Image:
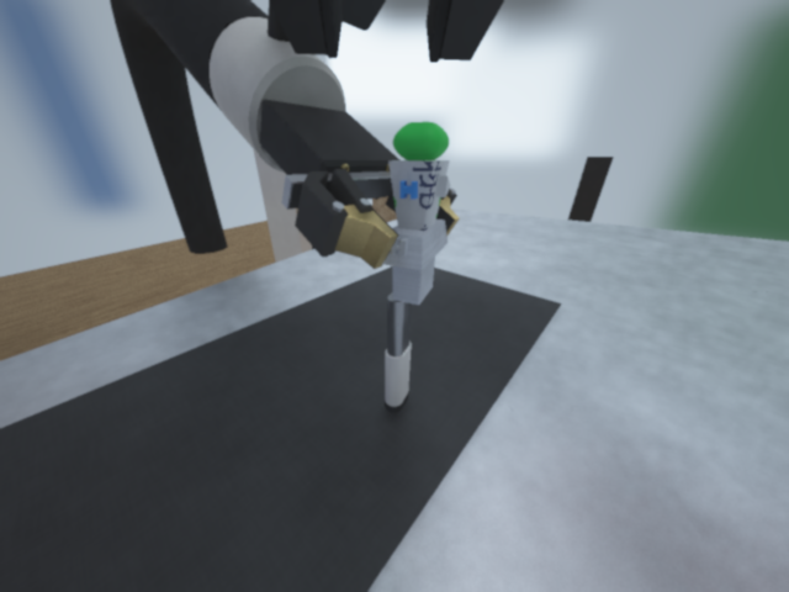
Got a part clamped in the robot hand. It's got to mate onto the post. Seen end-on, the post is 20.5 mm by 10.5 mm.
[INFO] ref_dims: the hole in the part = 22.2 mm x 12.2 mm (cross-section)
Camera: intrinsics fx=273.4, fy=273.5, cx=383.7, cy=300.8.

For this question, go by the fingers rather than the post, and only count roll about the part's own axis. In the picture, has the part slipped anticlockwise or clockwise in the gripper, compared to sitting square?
anticlockwise
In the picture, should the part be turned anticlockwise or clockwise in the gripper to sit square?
clockwise
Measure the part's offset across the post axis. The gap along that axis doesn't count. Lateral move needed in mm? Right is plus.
-7.7 mm
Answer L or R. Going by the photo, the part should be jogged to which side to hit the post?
L
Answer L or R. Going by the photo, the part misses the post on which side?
R
